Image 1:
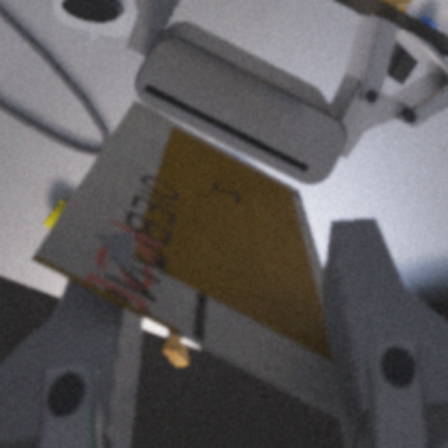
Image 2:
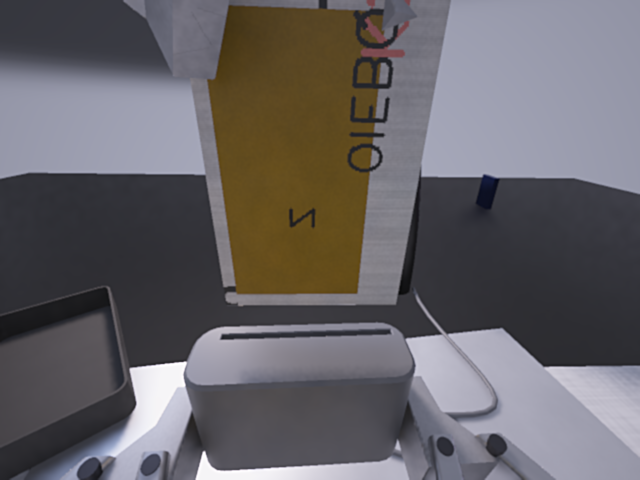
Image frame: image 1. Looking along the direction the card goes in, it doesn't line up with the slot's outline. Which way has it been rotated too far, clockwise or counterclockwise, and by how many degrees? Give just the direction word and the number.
clockwise 2

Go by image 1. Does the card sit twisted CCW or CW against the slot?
It sits twisted 2° CW.

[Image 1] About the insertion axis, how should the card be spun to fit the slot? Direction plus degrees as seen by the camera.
CCW 2°

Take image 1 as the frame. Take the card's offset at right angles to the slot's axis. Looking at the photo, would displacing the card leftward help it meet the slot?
No

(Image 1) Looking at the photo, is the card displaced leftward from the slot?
Yes

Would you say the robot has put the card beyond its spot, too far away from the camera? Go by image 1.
Yes

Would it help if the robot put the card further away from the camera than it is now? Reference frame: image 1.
No

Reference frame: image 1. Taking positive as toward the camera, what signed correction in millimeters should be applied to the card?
+2.4 mm

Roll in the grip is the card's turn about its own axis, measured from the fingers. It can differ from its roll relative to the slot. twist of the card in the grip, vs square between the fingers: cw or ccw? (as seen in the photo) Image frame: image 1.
cw

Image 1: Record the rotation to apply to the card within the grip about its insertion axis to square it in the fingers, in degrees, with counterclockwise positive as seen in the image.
+31°
